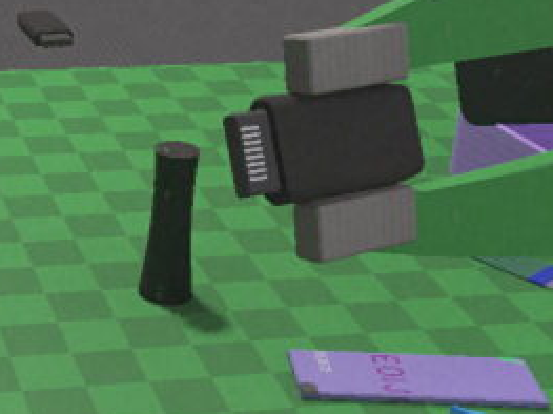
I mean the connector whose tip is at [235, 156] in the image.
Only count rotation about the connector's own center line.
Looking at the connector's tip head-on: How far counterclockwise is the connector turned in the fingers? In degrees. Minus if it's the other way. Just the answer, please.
13

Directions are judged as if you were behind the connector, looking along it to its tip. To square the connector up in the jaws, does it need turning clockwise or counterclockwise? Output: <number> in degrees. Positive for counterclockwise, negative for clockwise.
13

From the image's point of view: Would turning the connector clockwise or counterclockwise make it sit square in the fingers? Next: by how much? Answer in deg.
clockwise, 13 degrees

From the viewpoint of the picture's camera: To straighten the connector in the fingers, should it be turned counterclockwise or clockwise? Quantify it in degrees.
clockwise, 13 degrees
